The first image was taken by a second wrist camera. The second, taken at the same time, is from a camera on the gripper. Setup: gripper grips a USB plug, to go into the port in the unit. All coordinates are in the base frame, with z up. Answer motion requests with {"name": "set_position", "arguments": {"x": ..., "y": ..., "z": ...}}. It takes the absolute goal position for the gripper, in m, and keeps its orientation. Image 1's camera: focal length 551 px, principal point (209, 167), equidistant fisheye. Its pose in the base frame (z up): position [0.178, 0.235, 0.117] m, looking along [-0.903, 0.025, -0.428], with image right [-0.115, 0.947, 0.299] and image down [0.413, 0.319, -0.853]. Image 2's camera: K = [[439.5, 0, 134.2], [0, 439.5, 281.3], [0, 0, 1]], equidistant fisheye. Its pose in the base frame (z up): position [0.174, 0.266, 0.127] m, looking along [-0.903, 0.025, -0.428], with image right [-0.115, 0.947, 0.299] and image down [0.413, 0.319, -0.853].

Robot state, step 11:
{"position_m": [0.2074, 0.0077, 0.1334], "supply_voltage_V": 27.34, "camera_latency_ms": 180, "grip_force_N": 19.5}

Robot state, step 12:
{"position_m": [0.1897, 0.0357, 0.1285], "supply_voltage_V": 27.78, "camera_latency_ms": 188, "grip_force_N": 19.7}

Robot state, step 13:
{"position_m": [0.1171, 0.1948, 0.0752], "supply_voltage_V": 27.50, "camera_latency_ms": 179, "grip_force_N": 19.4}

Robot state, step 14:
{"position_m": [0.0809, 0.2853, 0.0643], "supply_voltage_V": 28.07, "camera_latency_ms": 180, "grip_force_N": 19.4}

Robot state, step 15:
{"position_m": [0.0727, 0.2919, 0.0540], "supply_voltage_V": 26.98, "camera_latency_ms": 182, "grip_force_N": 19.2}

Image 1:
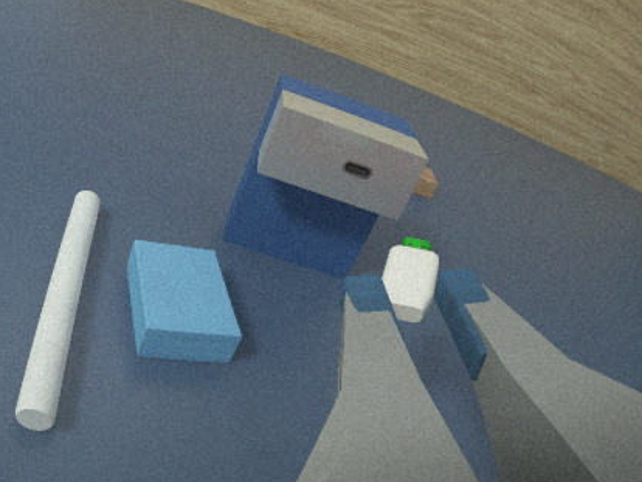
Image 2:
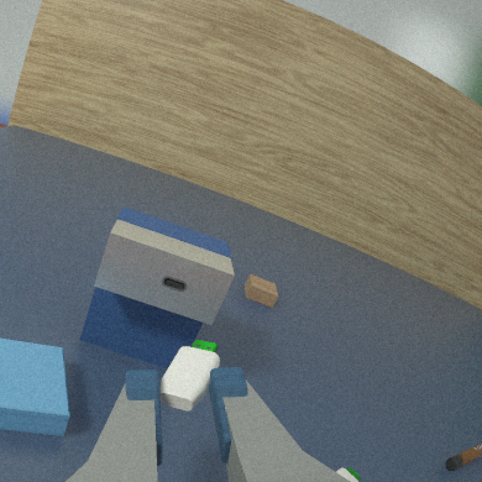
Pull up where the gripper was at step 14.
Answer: [0.0809, 0.2853, 0.0643]
